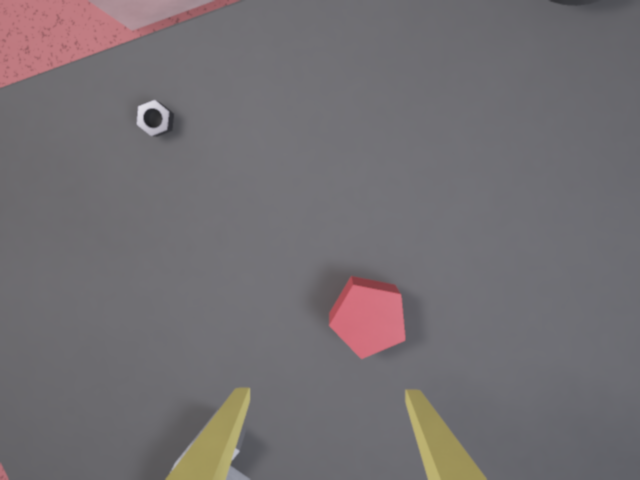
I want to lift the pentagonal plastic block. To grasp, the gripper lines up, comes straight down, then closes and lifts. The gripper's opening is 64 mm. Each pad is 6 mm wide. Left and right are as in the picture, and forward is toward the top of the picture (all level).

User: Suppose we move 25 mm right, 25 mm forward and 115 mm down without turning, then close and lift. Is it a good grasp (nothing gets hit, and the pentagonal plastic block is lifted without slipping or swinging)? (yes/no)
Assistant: no
